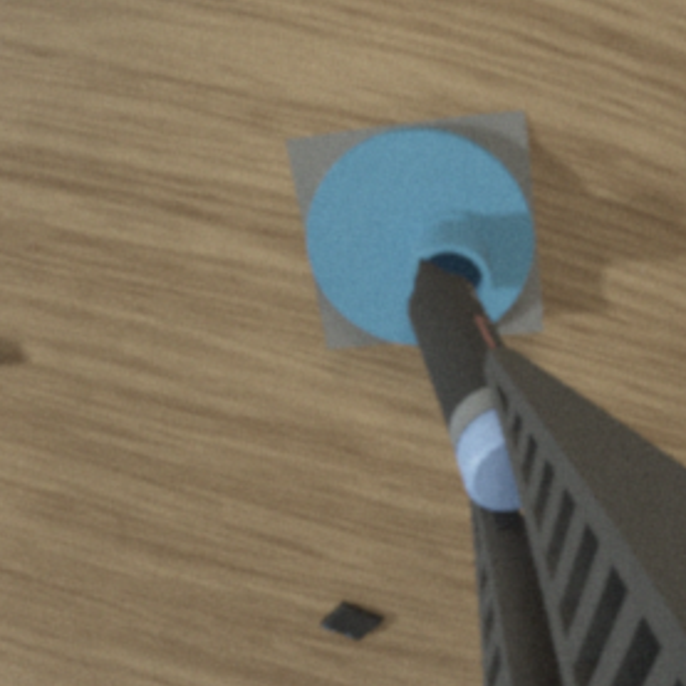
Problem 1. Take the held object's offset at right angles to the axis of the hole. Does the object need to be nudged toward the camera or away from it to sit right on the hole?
Away from it
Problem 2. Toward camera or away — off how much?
16.3 mm toward the camera.
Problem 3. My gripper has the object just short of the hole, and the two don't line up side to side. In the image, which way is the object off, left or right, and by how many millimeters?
Left, 7.8 mm
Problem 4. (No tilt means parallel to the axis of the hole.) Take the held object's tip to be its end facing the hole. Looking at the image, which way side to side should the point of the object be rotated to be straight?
Right
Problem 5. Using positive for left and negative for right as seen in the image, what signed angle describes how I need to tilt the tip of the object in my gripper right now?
-13°
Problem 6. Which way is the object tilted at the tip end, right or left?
Left
